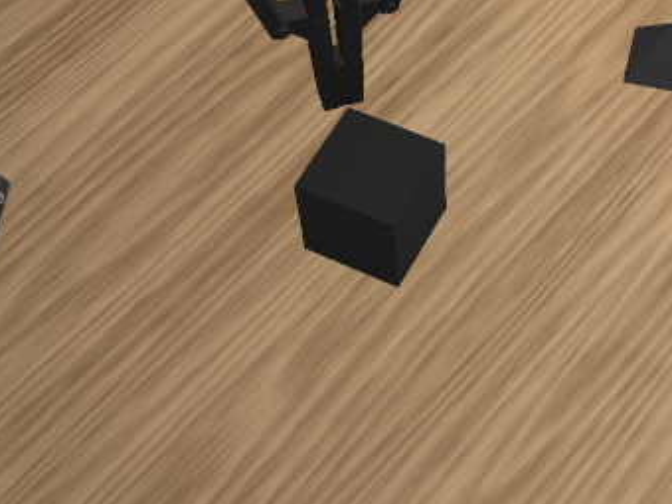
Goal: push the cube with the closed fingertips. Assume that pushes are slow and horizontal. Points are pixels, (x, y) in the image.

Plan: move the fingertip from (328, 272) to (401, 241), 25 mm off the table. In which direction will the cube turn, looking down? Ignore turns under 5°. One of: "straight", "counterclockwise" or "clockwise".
counterclockwise
